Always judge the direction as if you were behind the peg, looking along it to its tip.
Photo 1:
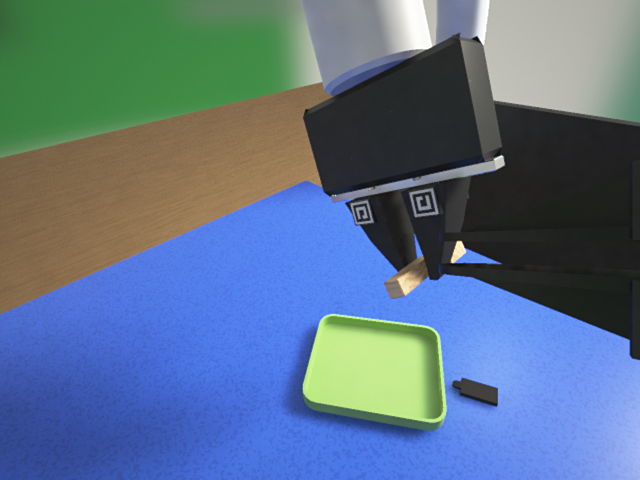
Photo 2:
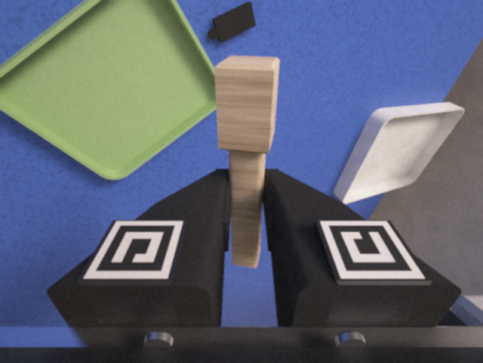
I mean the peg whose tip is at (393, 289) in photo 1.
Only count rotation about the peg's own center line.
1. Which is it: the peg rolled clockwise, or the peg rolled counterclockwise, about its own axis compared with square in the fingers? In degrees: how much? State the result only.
Clockwise, 11.9°
